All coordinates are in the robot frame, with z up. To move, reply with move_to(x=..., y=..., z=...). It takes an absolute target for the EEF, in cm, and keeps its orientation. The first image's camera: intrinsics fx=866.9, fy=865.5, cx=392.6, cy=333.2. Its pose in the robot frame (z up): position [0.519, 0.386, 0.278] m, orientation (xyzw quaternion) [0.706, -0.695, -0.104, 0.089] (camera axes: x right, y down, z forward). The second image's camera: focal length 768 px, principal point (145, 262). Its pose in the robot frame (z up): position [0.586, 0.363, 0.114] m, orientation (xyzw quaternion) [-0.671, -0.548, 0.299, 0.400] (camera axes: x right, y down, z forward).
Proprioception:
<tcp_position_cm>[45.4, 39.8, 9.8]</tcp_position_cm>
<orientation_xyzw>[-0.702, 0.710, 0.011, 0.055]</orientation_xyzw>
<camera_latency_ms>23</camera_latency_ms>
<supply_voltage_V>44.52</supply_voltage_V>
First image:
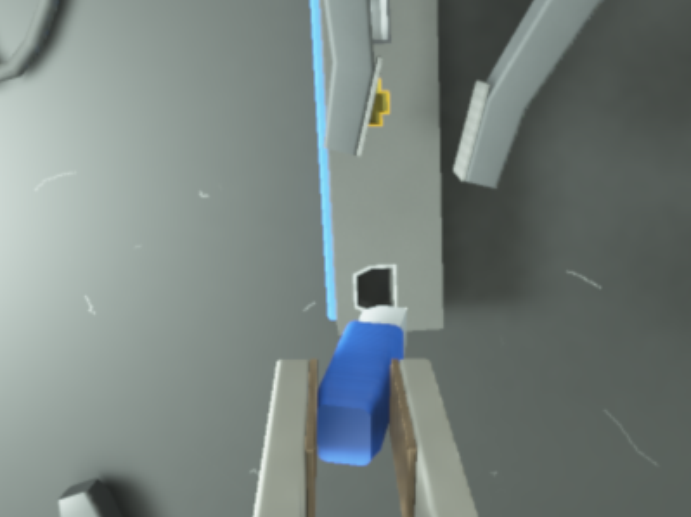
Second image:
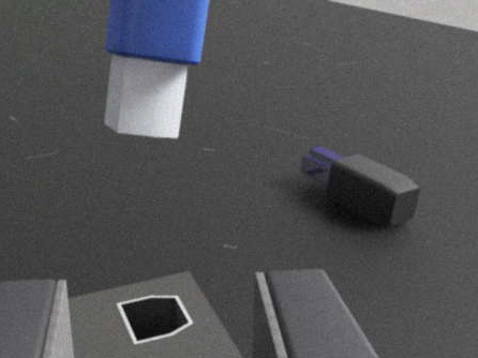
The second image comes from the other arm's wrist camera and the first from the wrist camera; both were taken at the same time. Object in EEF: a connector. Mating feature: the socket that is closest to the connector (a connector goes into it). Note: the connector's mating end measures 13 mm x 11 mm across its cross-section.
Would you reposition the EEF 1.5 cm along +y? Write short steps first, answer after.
Now at [45.4, 39.8, 9.8]
Move by [0.0, 1.5, 0.0]
x: 45.4 + 0.0 = 45.4
y: 39.8 + 1.5 = 41.3
z: 9.8 + 0.0 = 9.8
Answer: move_to(x=45.4, y=41.3, z=9.8)
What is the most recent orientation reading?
[-0.702, 0.710, 0.011, 0.055]
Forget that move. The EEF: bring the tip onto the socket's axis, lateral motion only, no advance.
move_to(x=45.5, y=39.7, z=9.8)
